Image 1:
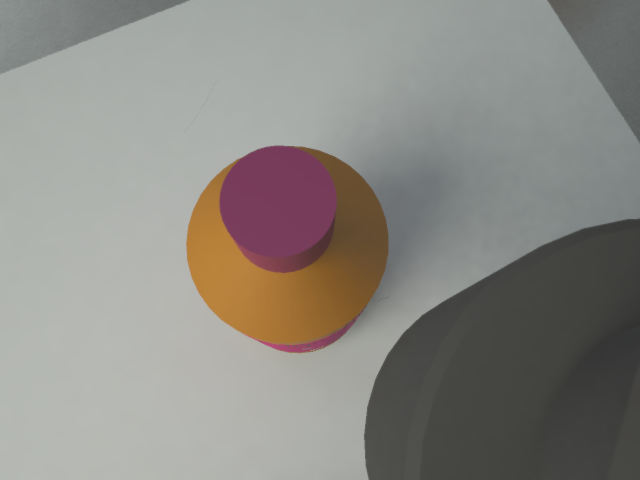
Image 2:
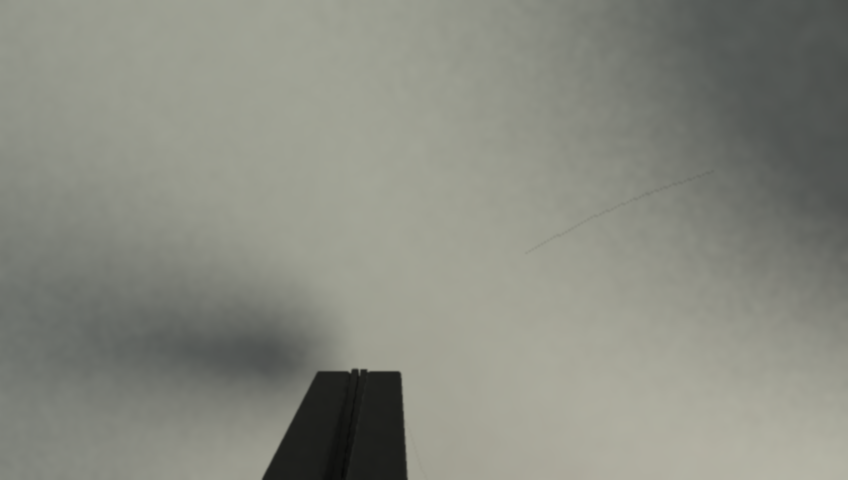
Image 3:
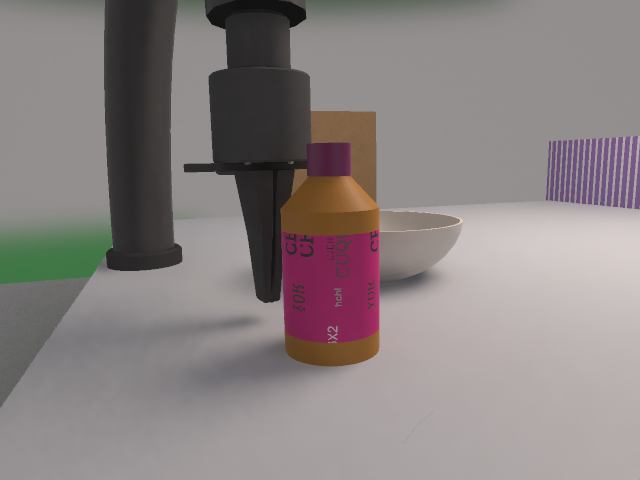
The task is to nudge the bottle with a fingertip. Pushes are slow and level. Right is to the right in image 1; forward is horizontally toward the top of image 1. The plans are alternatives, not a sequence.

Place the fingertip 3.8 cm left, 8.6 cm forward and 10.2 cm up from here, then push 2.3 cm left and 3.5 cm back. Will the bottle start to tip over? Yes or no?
Yes

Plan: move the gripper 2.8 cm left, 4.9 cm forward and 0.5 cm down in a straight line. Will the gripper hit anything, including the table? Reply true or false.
true

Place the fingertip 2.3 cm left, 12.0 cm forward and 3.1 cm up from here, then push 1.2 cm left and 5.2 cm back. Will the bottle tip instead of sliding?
No

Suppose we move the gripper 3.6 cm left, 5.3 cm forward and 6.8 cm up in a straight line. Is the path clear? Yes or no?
No

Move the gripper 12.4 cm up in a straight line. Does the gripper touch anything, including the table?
No
